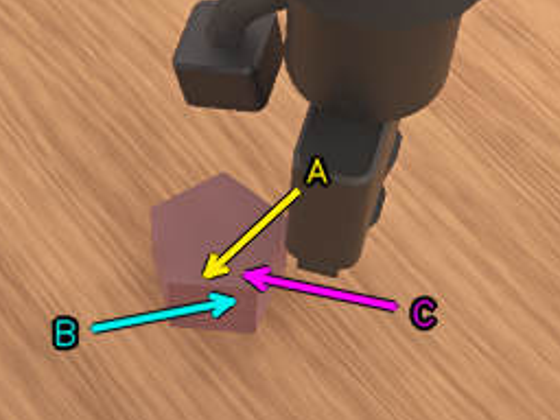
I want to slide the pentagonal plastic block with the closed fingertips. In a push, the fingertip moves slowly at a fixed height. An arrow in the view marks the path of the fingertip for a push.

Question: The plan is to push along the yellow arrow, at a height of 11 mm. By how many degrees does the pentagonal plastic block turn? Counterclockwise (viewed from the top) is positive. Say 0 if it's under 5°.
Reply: 0
